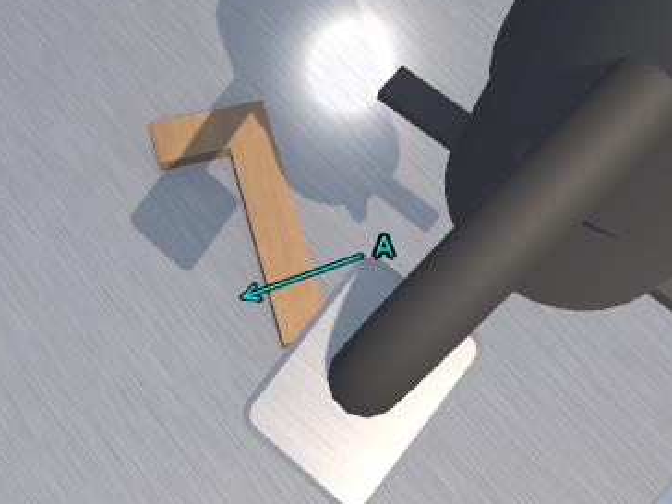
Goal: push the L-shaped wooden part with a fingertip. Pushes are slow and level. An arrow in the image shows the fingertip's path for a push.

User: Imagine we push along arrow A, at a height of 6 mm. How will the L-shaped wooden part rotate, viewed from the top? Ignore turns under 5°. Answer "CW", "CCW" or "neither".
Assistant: CW
